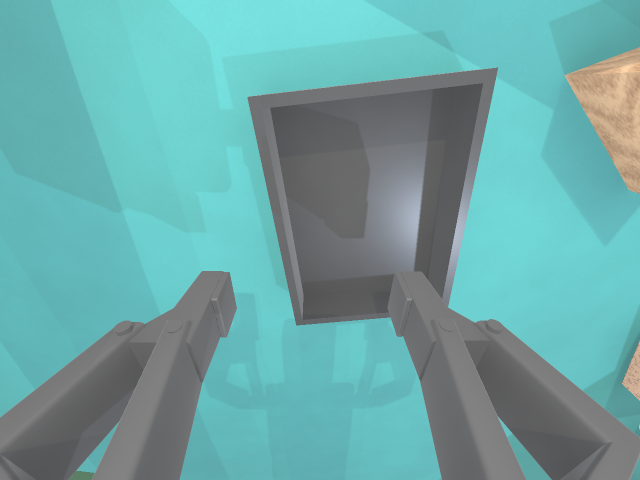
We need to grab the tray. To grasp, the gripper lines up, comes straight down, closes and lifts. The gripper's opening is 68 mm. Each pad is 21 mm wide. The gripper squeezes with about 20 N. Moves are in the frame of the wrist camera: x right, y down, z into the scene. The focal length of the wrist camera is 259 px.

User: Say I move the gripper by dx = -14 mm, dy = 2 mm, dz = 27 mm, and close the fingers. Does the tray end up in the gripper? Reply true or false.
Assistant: true
